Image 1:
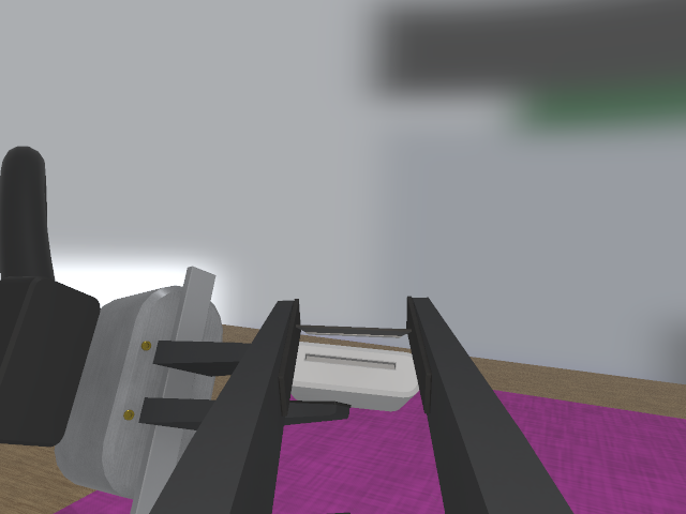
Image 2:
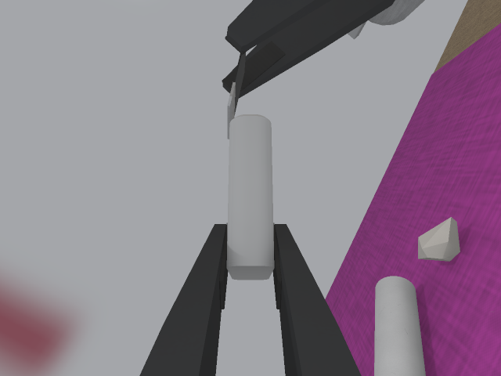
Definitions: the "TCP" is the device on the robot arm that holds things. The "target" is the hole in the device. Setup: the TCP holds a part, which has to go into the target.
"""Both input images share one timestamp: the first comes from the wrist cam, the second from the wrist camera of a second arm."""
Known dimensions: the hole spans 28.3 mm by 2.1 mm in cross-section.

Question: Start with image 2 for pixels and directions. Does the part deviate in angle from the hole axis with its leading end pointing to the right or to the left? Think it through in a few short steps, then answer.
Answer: Leading end at [228, 124]
30 mm back along its center line: [243, 61]
If it were straight, that would be at [229, 60]
The difference has a component of 13.3 px to the right
At about 2.4 px/mm, that's 13.3 / 2.4 = 5.5 mm
Its rear end leans asin(5.5 / 30) = 11° that way, so its leading end points to the left
Answer: Left
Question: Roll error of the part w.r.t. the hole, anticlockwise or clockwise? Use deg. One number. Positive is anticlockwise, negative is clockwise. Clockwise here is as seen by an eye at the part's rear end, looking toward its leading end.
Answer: 3
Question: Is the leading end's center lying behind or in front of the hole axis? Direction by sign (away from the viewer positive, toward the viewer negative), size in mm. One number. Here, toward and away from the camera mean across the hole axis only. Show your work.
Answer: Leading end at [228, 124], hole at [245, 143]
Gap along the axis ≈ 8.6 mm
Pushed straight in, it lands at [228, 143]
Its miss has a component of 0.7 px away from the viewer
Scale that way ≈ 1.14 px/mm
Offset = 0.7 / 1.14 = 0.6 mm
Answer: 0.6
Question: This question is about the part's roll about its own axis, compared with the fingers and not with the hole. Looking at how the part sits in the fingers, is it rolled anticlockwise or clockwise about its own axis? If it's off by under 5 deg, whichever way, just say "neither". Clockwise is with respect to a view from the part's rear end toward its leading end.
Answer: neither
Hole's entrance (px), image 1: [350, 361]
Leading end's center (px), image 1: [353, 334]
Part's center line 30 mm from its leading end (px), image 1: [353, 329]
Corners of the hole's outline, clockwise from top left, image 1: [305, 353], [395, 362], [395, 369], [304, 360]
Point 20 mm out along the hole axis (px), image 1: [350, 348]
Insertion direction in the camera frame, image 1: [0.00, 0.37, 0.93]
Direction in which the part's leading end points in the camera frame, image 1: [0.02, 0.20, 0.98]
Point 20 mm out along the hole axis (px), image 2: [245, 98]
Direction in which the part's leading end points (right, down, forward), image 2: [-0.19, 0.93, -0.32]
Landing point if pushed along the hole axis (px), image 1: [353, 341]
